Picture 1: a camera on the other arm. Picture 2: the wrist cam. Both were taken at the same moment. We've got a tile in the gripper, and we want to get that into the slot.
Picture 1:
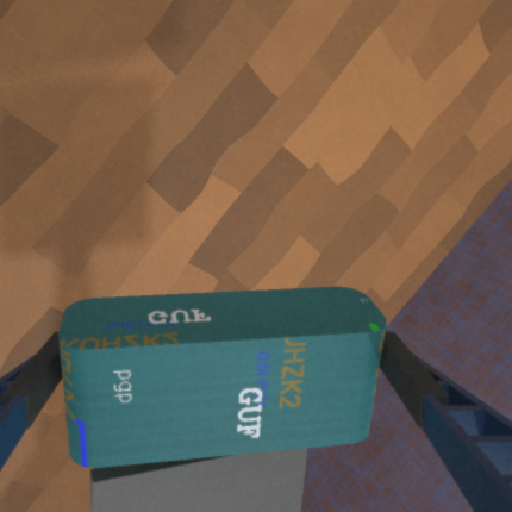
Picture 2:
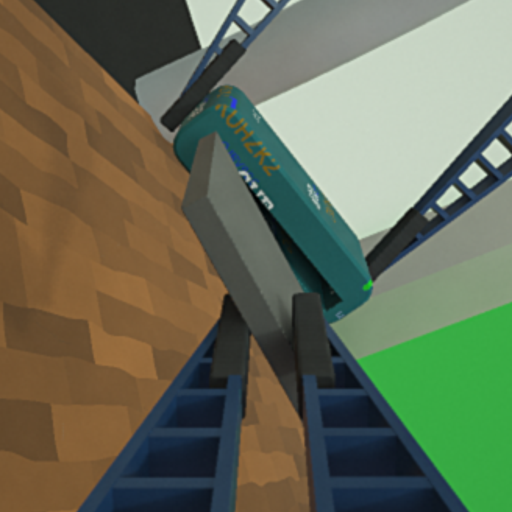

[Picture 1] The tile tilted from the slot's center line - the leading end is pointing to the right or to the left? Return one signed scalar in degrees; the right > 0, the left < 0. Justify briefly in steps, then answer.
Leading end at (205, 453)
10 mm back along its center line: (203, 482)
If it were straight, that would be at (204, 480)
The difference has a component of 0.7 px to the left
At about 3.43 px/mm, that's 0.7 / 3.43 = 0.2 mm
Its back end leans asin(0.2 / 10) = 1° that way, so its leading end points to the right
Answer: 1
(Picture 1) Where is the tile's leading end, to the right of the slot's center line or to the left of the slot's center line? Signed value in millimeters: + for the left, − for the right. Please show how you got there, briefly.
Leading end at (205, 453), slot at (227, 418)
Gap along the axis ≈ 11.8 mm
Pushed straight in, it lands at (205, 420)
Its miss has a component of 21.3 px to the left
Scale that way ≈ 3.59 px/mm
Offset = 21.3 / 3.59 = 5.9 mm
Answer: 5.9
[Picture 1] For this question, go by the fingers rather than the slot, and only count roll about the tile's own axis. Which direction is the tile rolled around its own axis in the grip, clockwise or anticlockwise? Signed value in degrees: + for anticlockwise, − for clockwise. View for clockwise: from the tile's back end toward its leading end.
27
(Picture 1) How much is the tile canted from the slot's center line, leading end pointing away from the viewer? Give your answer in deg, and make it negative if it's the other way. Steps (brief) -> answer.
Leading end at (205, 453)
10 mm back along its center line: (203, 482)
If it were straight, that would be at (204, 480)
The difference has a component of 2.8 px toward the viewer
At about 2.77 px/mm, that's 2.8 / 2.77 = 1.0 mm
Its back end leans asin(1.0 / 10) = 6° that way, so its leading end points away from the viewer
Answer: 6
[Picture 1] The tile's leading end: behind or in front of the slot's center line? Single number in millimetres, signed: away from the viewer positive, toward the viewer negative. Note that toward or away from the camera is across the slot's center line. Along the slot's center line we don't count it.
-1.2
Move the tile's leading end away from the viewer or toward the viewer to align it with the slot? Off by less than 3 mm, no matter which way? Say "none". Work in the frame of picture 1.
none
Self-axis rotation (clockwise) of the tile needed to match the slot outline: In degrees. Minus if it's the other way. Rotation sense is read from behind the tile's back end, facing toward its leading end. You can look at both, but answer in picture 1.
-10
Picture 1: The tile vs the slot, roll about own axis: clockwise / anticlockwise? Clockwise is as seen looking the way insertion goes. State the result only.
clockwise
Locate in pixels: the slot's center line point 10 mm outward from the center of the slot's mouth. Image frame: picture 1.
(226, 446)
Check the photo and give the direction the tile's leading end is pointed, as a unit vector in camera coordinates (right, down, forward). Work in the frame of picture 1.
[0.05, -0.96, -0.26]
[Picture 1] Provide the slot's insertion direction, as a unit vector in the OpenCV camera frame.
[0.03, -0.93, -0.36]
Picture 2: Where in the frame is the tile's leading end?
(259, 230)
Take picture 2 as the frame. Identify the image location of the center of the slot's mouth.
(272, 231)
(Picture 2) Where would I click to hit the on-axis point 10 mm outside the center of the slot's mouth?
(272, 243)
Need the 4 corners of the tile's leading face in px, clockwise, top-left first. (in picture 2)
(199, 139), (216, 130), (316, 316), (300, 324)
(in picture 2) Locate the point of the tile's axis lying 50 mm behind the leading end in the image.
(268, 295)
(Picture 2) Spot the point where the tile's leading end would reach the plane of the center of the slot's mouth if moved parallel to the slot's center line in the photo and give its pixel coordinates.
(260, 216)
